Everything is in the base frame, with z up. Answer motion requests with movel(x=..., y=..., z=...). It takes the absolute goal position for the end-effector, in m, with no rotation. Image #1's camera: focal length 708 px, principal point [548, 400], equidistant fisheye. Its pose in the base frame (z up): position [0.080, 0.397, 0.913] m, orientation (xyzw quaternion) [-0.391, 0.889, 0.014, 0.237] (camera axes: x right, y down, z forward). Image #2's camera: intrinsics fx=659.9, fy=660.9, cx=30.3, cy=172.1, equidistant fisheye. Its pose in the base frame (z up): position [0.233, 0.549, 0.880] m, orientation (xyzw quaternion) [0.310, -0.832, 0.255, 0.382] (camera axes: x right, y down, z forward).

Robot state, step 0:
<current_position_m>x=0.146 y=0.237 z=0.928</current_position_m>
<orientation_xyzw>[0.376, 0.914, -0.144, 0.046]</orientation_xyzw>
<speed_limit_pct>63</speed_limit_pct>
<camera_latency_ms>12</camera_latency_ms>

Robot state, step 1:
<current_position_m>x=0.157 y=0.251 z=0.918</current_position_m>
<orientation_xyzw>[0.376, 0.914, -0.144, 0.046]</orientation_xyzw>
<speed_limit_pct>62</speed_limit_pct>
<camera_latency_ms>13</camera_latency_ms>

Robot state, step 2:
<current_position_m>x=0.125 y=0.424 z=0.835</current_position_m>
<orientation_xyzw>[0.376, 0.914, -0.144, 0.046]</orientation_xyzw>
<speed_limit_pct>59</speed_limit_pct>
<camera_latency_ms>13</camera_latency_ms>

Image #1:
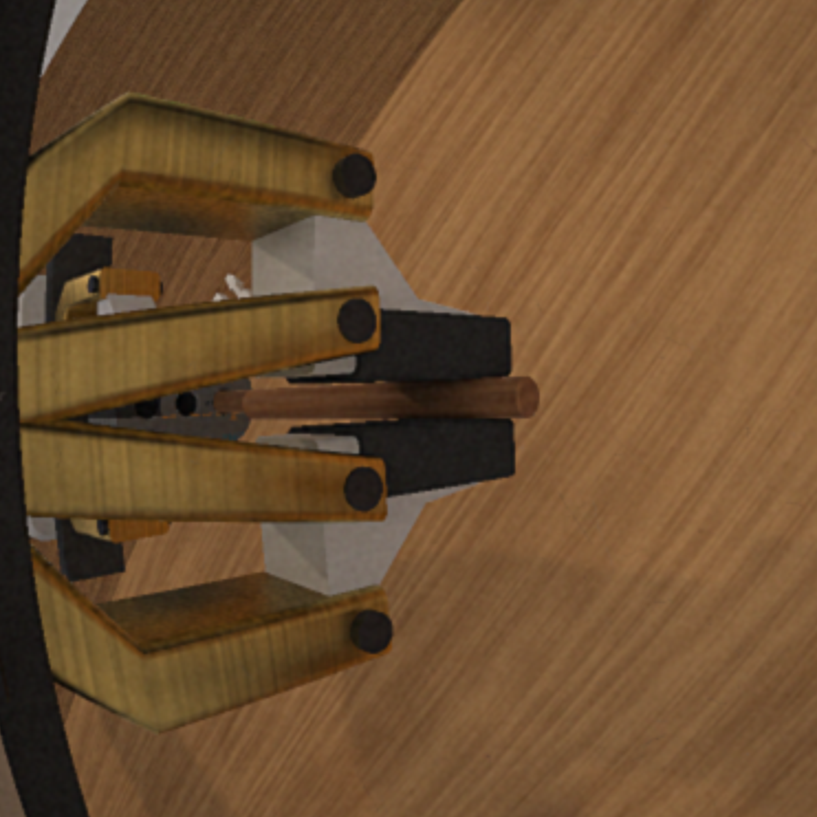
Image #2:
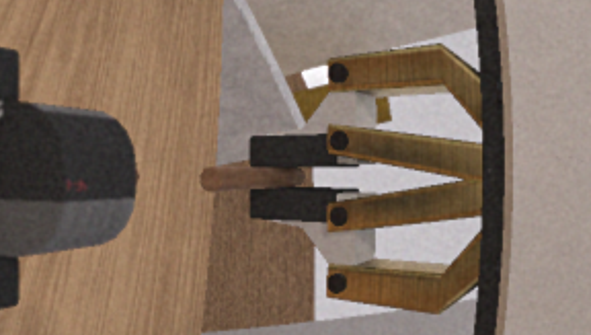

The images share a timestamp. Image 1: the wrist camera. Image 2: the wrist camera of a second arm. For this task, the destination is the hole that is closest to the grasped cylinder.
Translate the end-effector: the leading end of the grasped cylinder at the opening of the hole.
movel(x=0.153, y=0.452, z=0.832)
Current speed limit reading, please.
59%
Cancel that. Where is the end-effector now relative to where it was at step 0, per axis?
x=-0.021 y=0.187 z=-0.093
